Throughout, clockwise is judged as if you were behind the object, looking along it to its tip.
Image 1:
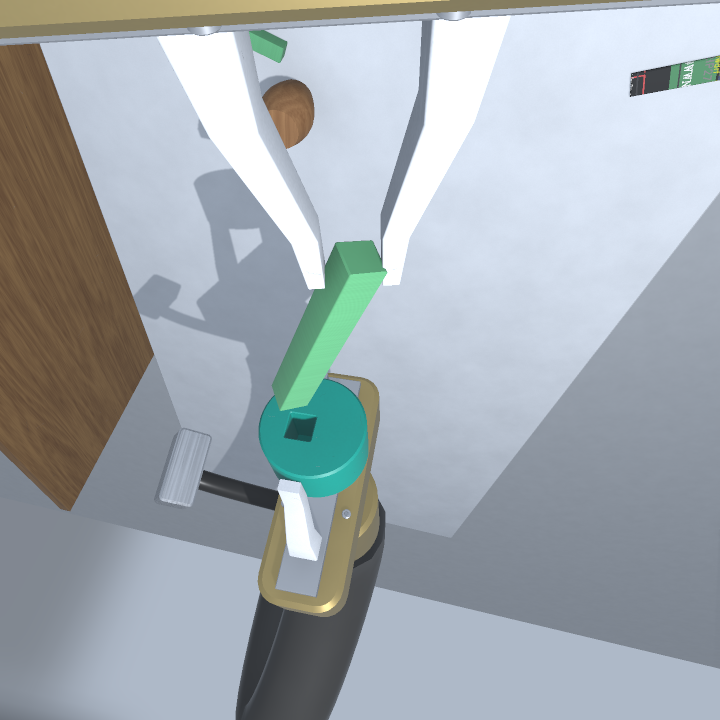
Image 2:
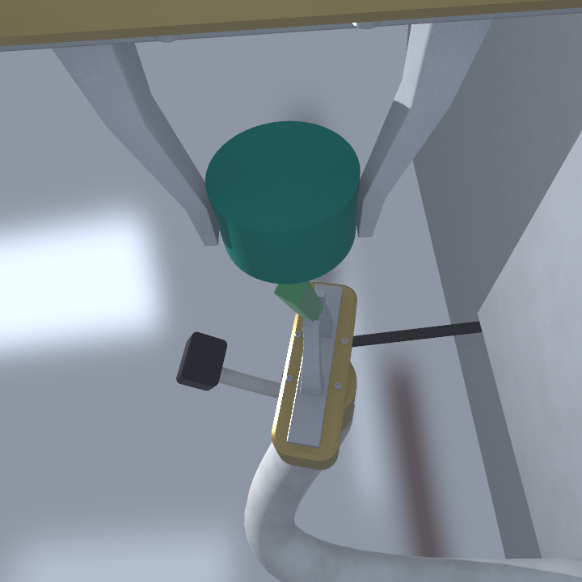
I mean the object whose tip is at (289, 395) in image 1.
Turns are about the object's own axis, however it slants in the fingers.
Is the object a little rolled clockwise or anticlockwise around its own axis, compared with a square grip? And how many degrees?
20° anticlockwise
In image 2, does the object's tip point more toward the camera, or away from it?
toward
